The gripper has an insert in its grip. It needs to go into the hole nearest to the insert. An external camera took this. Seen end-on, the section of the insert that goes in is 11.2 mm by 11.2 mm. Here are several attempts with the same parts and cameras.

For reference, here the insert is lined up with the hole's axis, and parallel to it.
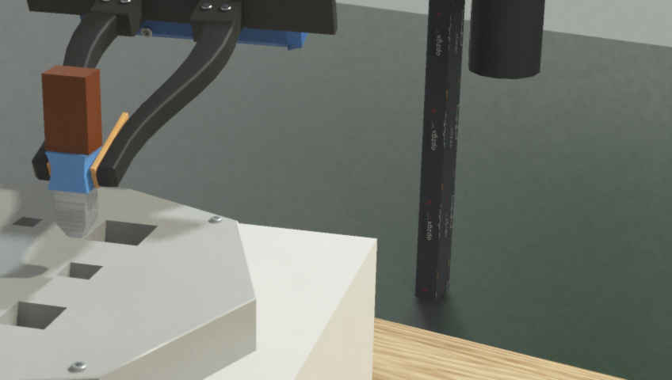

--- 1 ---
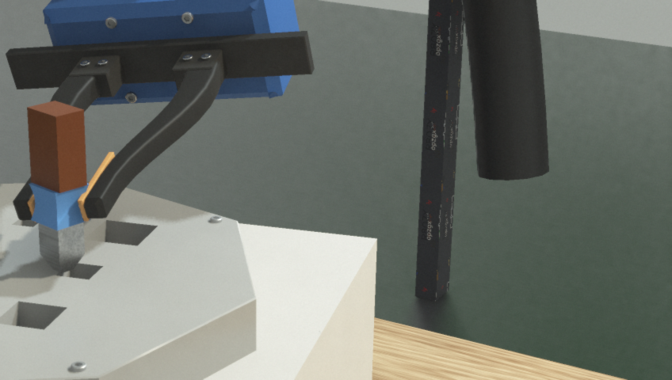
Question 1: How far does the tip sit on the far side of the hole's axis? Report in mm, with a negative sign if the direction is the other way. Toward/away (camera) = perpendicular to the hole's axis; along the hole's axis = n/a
1.9
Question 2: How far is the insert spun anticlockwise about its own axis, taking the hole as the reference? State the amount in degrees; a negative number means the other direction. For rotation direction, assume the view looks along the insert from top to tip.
-27
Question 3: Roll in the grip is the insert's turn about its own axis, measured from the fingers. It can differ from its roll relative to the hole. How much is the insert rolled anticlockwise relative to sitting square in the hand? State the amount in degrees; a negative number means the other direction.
-28
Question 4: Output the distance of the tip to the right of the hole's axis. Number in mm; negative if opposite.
-5.7
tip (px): (63, 269)
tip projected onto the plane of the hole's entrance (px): (63, 269)

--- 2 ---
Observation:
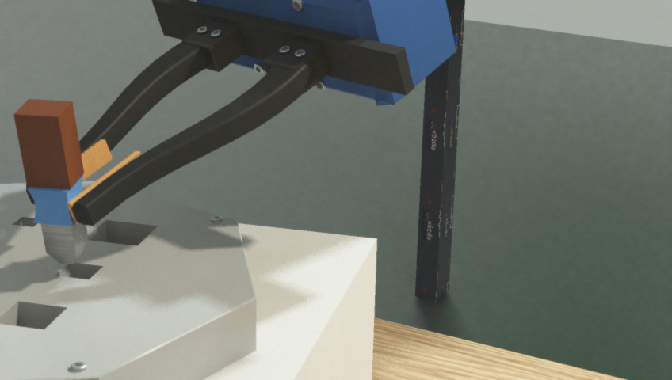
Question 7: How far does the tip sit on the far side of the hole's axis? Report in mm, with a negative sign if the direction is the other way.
-2.4
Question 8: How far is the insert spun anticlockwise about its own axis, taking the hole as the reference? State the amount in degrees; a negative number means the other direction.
0
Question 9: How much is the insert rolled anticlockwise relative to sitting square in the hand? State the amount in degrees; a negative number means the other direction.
29
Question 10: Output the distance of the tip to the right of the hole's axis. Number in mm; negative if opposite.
-3.2
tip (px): (69, 260)
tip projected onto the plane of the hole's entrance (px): (70, 273)
